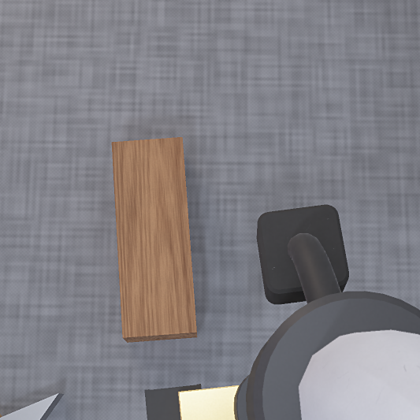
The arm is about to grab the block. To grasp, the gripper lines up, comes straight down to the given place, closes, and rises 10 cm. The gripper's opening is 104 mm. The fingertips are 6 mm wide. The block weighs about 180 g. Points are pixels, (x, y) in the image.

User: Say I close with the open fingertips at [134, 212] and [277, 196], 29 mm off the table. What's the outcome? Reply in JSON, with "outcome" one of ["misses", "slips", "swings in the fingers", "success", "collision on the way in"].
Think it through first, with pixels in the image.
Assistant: Way in: a finger hits the block at [131, 211].
Answer: {"outcome": "collision on the way in"}
